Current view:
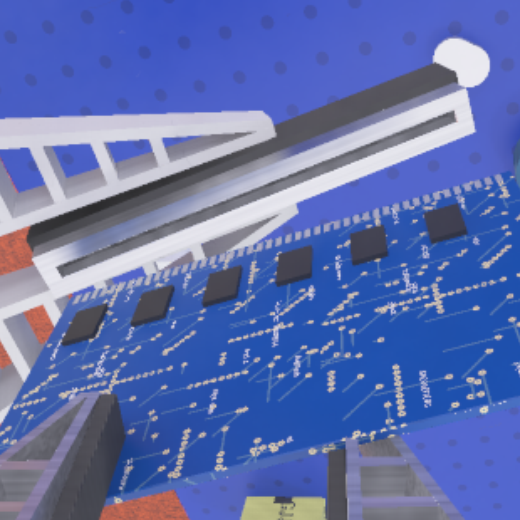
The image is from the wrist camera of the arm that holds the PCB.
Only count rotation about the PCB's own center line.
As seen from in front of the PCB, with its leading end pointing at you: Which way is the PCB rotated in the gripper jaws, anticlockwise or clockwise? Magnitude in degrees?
clockwise, 17.0°

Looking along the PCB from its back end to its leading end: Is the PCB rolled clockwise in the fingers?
no
